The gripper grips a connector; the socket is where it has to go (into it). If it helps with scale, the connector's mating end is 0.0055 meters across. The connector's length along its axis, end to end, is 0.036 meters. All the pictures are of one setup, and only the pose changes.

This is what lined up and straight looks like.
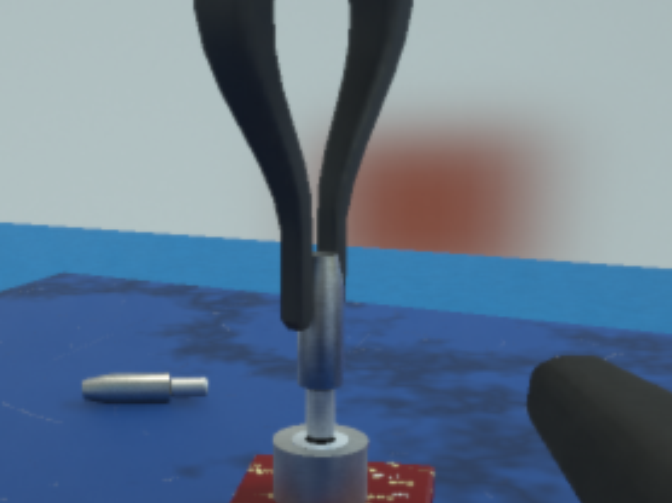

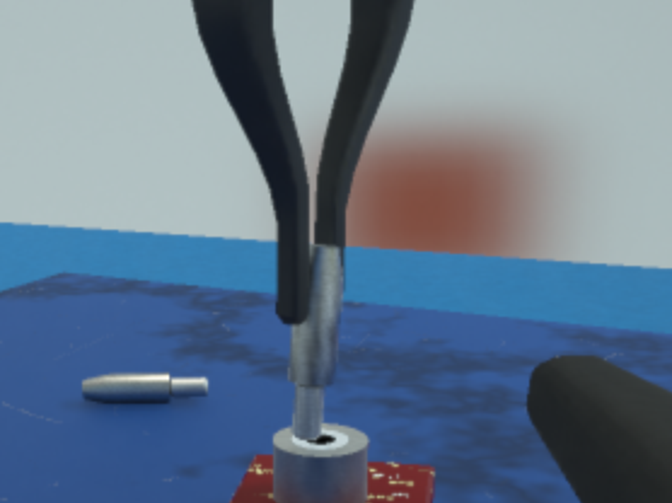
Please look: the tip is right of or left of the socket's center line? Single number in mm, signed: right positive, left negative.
-2.7

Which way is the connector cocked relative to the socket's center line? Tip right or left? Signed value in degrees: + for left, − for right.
+5
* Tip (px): x=305, y=437
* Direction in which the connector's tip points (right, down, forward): [-0.05, 0.97, 0.23]
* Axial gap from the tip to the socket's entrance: 3.0 mm

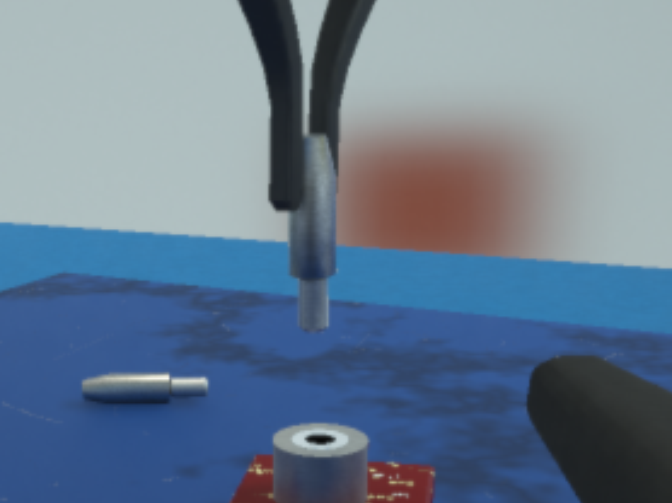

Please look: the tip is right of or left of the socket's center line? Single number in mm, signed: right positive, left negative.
-1.3

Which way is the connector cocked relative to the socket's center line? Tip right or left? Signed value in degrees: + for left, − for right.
-1
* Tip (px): x=313, y=329
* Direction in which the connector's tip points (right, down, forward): [0.08, 0.93, 0.35]
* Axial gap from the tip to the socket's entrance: 22.0 mm

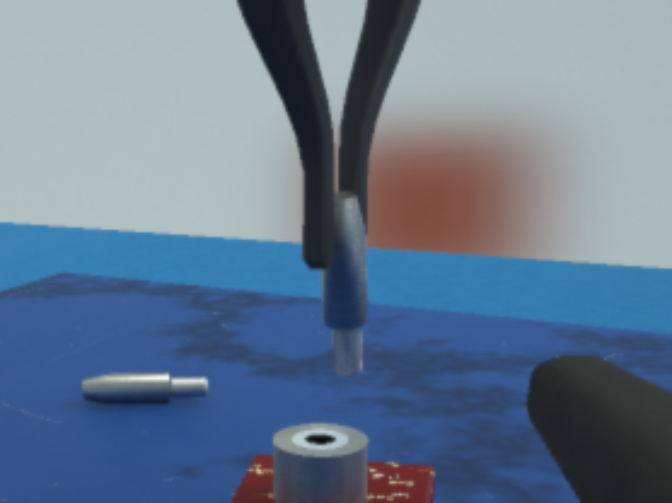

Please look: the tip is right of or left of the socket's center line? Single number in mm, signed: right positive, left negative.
+5.3

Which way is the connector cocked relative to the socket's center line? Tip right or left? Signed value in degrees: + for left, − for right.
-3
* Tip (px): x=348, y=372
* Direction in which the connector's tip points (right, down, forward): [0.13, 0.90, 0.41]
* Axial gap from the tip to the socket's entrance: 10.7 mm
